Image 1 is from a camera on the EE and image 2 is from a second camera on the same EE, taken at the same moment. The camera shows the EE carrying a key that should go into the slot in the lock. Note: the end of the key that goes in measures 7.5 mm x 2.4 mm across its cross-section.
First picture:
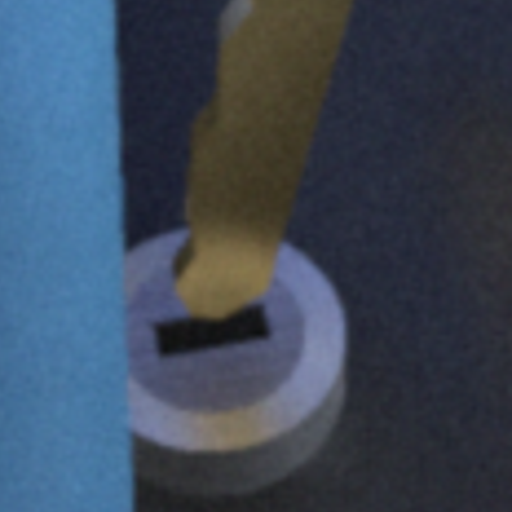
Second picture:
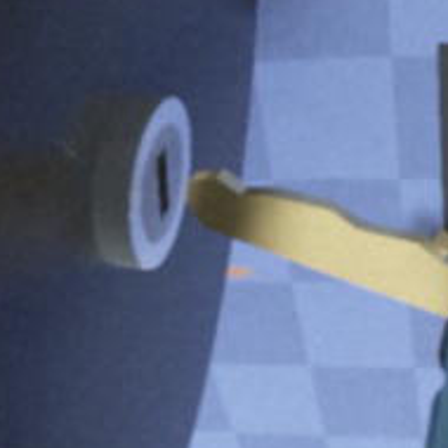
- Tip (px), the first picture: [205, 301]
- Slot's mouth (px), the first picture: [212, 331]
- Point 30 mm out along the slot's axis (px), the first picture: [204, 2]
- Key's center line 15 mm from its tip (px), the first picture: [244, 155]
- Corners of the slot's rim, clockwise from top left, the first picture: [151, 323], [263, 303], [272, 338], [159, 359]
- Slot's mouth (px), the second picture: [162, 183]
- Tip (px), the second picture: [190, 185]
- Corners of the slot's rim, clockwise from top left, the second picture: [165, 144], [169, 206], [160, 222], [155, 159]
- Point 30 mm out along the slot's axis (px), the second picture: [424, 221]
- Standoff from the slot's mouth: 3.5 mm
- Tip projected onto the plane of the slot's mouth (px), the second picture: [161, 182]
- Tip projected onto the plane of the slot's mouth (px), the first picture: [206, 336]

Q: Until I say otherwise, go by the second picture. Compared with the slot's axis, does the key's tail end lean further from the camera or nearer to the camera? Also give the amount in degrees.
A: 1° further

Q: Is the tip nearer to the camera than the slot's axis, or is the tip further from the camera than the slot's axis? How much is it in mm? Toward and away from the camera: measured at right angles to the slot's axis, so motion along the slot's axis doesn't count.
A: 0.6 mm nearer

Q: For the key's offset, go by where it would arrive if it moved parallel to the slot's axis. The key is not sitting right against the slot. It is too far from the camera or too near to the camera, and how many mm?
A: Too near to the camera, by 0.6 mm.

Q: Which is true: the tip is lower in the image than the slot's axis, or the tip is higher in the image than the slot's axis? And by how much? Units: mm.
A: 0.2 mm higher

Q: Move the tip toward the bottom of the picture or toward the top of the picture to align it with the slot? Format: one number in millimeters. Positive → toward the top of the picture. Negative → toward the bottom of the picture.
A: -0.2

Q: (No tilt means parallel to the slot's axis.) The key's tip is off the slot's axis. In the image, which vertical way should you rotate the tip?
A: Down

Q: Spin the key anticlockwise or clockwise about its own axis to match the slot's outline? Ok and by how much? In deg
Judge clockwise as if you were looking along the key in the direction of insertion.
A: 7° anticlockwise

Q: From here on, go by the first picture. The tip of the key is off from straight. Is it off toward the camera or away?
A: away

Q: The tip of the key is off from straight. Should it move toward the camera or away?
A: toward
